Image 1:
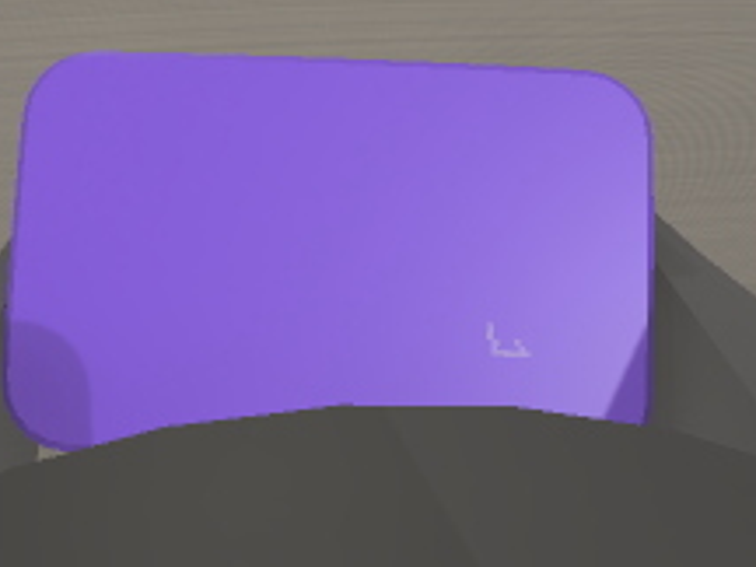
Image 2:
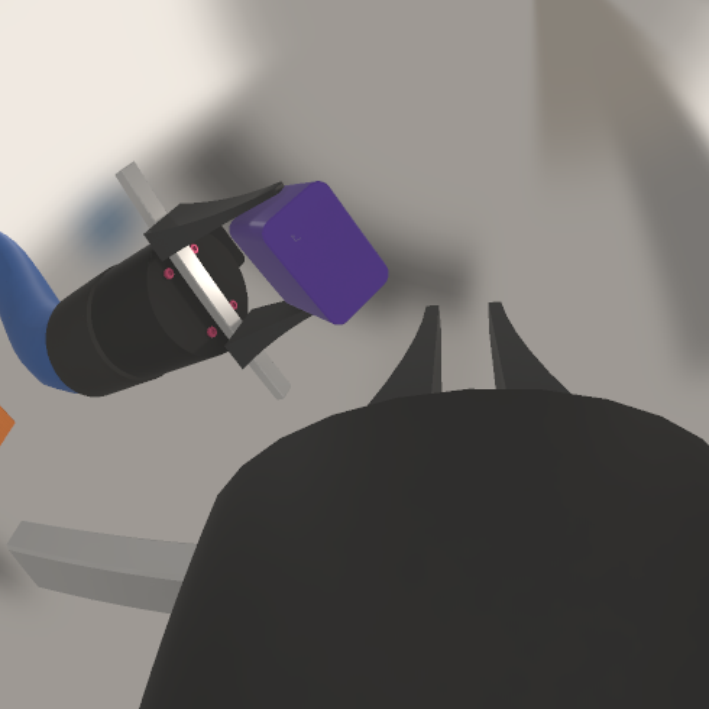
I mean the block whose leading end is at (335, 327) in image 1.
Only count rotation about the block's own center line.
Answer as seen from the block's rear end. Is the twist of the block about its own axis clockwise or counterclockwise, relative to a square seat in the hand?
clockwise
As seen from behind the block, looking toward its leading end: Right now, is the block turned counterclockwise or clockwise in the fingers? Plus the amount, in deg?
clockwise, 6°
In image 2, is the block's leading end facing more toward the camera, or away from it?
toward
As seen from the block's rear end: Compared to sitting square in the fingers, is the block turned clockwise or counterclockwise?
clockwise
